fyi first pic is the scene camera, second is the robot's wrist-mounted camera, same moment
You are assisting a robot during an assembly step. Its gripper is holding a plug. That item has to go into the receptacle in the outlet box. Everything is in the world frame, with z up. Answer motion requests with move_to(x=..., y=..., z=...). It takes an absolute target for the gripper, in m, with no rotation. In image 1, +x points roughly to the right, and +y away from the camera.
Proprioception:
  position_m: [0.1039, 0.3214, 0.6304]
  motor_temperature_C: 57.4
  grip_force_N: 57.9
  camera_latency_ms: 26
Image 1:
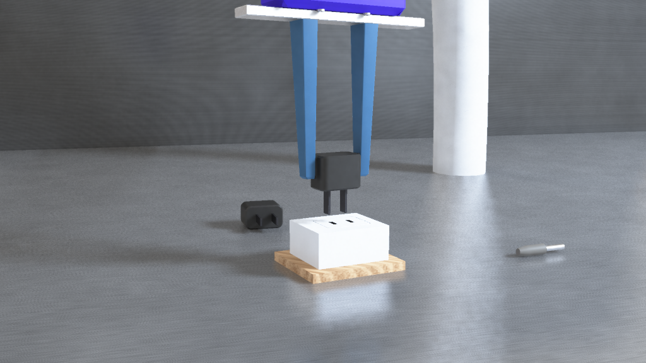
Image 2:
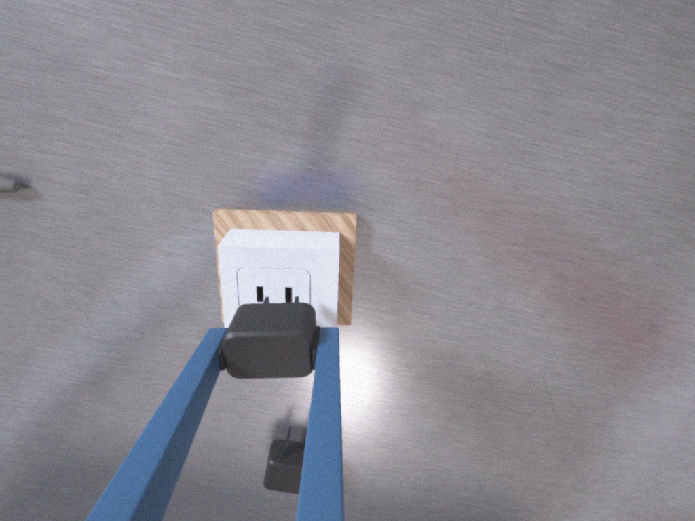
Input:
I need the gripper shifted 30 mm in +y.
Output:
move_to(x=0.1039, y=0.3514, z=0.6304)
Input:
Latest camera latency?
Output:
26 ms
